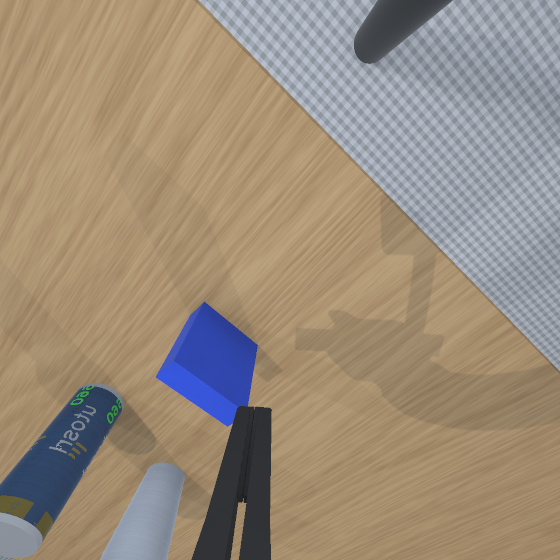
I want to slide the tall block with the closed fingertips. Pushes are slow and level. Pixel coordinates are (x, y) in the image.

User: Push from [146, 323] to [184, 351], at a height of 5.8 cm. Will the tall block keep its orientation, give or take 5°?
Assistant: Yes.
